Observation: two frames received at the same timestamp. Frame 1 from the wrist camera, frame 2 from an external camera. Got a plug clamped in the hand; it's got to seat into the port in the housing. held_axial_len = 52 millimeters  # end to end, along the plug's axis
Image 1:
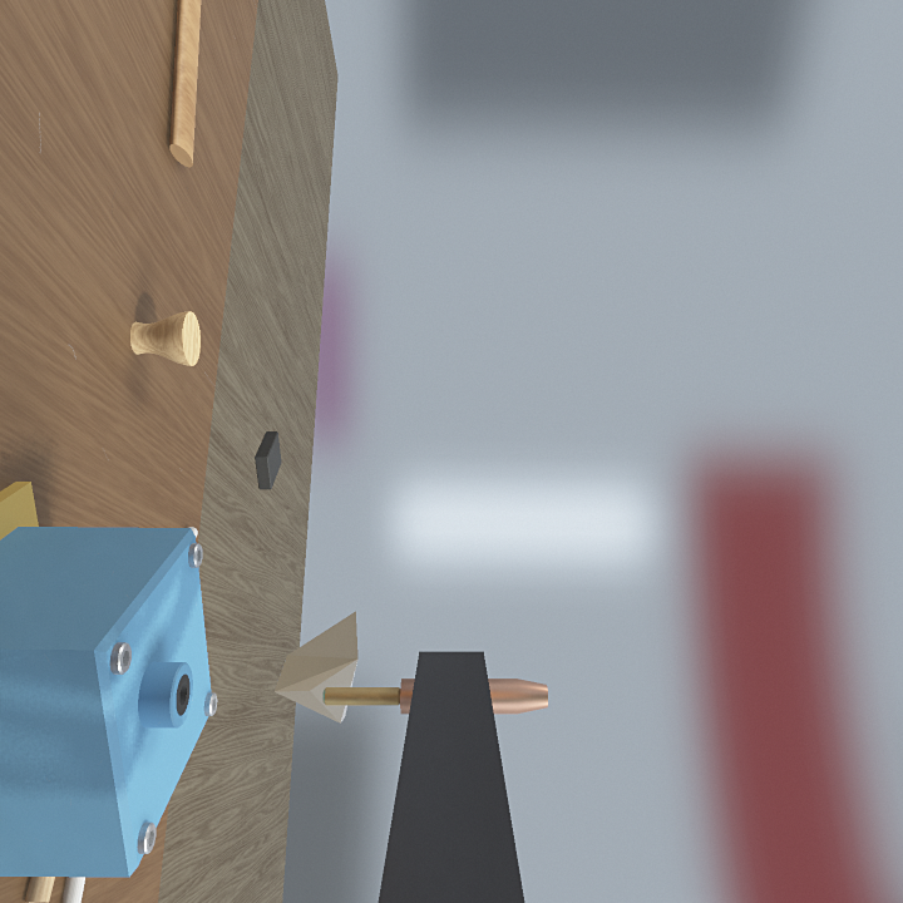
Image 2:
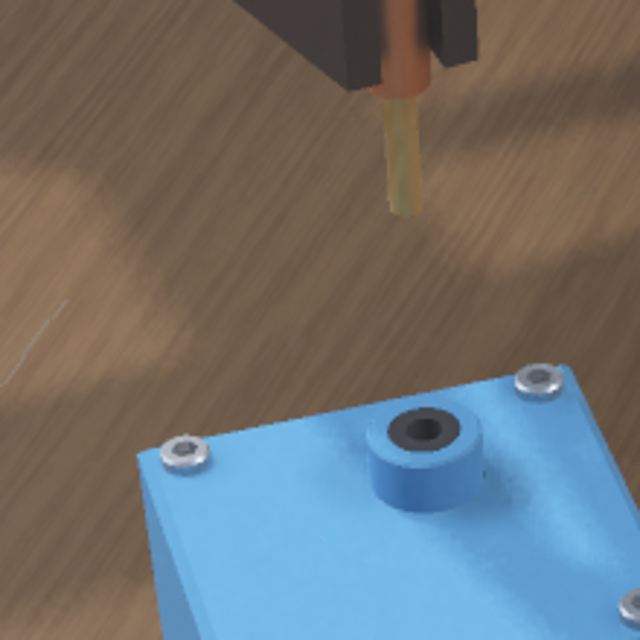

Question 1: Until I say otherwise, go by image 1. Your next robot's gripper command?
It's lined up and straight, so slide it straight in.
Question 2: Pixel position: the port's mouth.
(183, 694)
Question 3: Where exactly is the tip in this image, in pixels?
(323, 696)
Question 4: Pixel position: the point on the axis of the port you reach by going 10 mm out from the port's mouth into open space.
(226, 695)
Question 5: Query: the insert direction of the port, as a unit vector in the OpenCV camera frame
[-1.00, -0.01, 0.00]
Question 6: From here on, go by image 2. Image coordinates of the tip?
(406, 211)
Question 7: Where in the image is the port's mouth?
(424, 430)
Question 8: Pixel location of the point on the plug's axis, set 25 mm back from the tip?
(394, 28)
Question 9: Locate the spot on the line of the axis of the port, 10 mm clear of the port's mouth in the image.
(418, 364)
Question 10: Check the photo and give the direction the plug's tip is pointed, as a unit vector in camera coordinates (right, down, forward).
[0.04, 0.69, 0.72]
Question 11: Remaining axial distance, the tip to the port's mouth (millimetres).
32.5 mm
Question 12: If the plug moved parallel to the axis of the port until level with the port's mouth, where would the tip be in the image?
(423, 430)
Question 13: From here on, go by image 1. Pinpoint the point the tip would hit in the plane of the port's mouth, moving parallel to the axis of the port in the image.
(183, 694)
